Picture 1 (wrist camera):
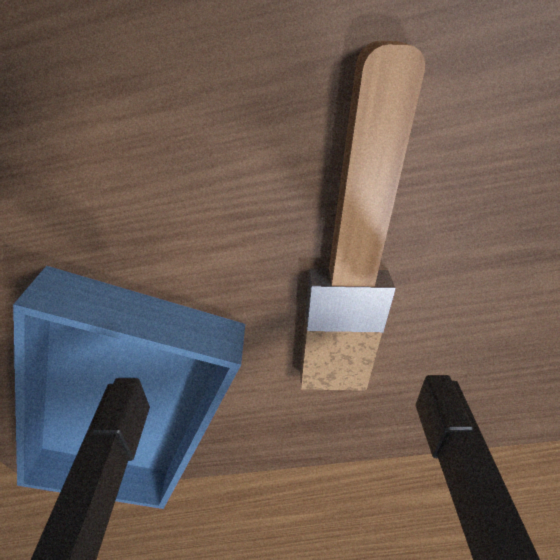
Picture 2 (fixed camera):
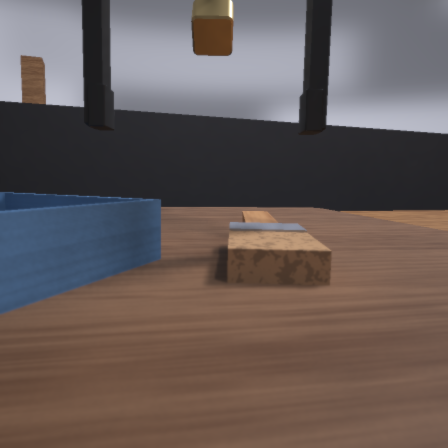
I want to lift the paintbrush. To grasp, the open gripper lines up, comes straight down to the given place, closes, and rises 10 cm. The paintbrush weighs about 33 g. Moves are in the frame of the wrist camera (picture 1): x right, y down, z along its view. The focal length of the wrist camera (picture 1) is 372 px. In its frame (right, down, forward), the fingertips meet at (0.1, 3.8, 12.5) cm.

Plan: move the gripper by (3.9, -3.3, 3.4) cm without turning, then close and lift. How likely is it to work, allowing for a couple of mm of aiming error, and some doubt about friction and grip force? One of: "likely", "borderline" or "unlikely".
borderline

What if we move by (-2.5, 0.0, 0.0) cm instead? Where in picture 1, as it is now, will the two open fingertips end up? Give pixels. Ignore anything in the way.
(70, 392) and (344, 390)

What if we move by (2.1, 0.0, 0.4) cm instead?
(210, 388) and (475, 386)

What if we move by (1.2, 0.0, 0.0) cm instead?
(180, 392) and (454, 390)

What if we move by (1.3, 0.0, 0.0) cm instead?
(183, 392) and (458, 390)

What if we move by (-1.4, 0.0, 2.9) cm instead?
(137, 371) and (359, 369)

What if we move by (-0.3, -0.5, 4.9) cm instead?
(176, 351) and (373, 349)

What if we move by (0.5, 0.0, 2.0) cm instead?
(177, 377) and (414, 375)

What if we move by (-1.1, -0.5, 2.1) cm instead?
(136, 362) and (371, 360)
